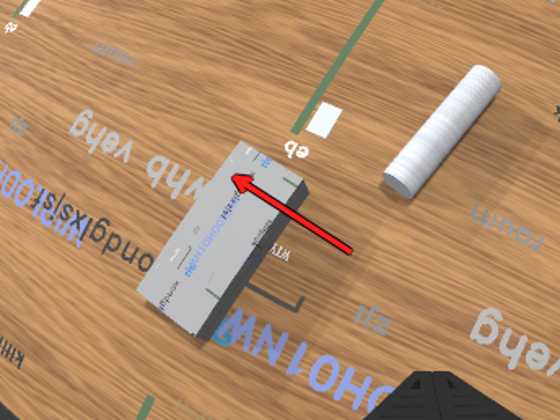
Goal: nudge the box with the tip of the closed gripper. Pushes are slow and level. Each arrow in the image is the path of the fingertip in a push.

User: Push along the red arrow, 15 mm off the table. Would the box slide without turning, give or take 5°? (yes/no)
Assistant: no
